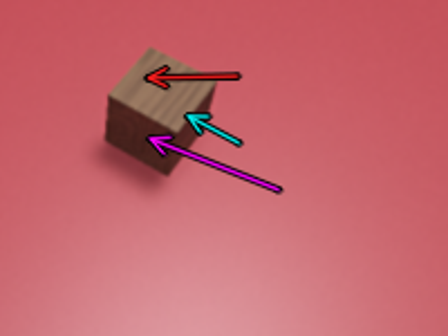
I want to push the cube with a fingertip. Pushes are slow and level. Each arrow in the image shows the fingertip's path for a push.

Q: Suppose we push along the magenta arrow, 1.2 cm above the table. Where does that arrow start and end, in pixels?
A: From [278, 189] to [150, 139]

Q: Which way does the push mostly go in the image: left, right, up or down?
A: left

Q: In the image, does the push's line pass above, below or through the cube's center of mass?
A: Below it

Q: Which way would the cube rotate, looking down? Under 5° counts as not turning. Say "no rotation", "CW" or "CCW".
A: CW
